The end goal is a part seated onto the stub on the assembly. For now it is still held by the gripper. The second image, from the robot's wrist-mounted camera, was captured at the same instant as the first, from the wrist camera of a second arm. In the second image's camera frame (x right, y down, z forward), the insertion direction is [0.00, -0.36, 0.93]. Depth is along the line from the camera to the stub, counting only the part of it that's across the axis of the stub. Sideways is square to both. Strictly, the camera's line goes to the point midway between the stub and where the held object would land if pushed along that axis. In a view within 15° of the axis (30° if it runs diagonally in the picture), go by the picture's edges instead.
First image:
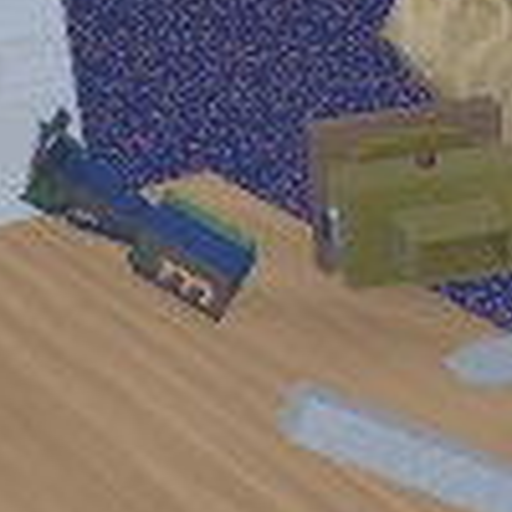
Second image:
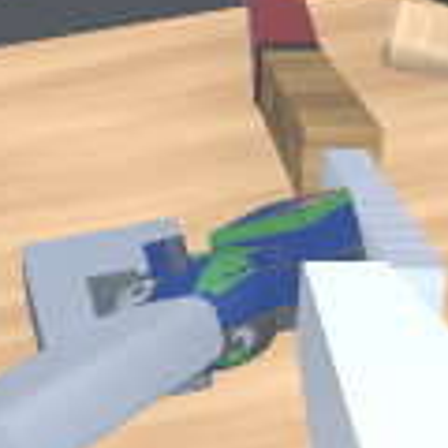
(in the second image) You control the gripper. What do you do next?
Swing the part's tail end 24° right and 17° to the far side, pivoting on its leading end. Roll it 19° clockwise, as seen from its tail end. Move the part 8.1 mm right and 16.6 mm to the far side. Then guide it straight on.
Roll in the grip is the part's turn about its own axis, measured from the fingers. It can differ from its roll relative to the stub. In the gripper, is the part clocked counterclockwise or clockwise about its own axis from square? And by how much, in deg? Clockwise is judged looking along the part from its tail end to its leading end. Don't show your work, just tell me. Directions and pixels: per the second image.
19° counterclockwise
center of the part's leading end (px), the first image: x=236, y=283
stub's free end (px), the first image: x=294, y=409
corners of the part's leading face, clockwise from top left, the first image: x=256, y=240, x=258, y=256, x=218, y=324, x=214, y=310
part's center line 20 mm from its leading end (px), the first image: x=122, y=214
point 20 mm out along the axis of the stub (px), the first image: x=175, y=361
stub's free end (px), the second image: x=416, y=295
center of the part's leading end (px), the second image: x=316, y=243
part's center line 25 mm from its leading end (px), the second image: x=228, y=296
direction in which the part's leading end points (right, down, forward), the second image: [0.49, -0.28, 0.82]
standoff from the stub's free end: 11.0 mm
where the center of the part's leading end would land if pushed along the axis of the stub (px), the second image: x=305, y=217
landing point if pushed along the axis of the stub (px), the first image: x=299, y=309
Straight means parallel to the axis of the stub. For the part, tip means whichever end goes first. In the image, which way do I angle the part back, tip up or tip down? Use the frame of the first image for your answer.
Tip up
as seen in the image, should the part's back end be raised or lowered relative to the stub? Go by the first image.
it should be lowered.
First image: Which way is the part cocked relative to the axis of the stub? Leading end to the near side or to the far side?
near side
